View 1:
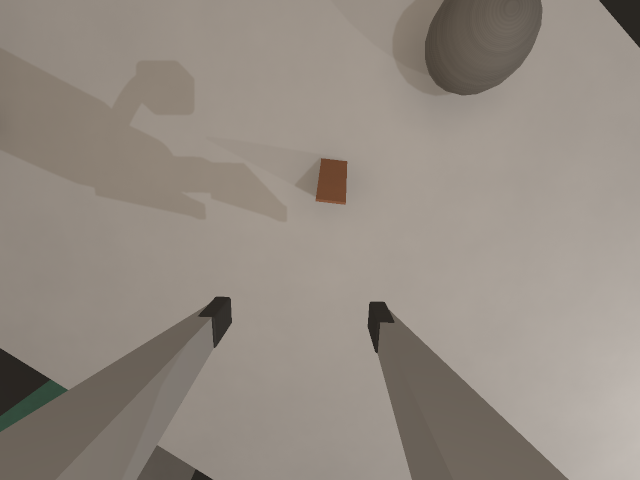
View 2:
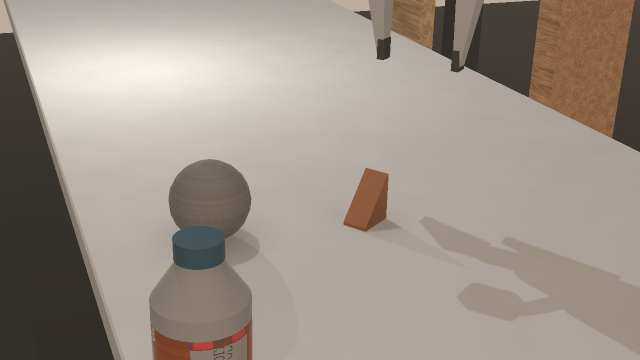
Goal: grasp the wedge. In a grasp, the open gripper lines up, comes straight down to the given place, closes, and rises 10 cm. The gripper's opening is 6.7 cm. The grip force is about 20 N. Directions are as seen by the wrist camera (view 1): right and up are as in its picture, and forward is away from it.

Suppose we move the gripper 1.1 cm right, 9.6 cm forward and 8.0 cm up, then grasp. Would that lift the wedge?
Yes.

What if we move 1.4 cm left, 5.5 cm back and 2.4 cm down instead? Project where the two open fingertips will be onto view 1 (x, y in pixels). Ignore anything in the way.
(116, 446) and (353, 455)

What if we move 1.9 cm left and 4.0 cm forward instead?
(222, 293) and (326, 296)
